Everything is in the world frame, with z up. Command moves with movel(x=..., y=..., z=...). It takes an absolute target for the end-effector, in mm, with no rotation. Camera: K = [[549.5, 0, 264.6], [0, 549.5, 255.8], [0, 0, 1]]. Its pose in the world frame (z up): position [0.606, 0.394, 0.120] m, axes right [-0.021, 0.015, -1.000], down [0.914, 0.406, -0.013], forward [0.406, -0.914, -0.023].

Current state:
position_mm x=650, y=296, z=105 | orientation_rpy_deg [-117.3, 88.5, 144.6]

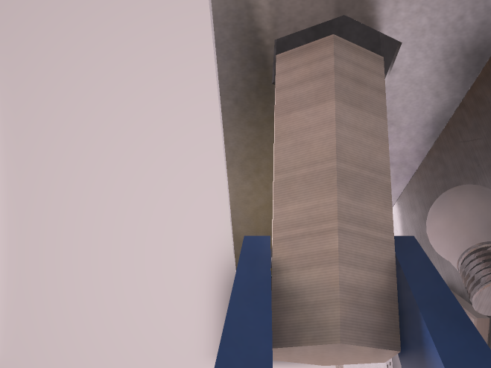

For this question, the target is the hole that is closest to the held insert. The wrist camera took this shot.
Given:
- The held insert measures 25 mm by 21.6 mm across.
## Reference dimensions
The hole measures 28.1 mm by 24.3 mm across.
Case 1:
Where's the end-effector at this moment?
x=650, y=296, z=105
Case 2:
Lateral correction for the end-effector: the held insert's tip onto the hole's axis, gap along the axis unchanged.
movel(x=649, y=297, z=104)
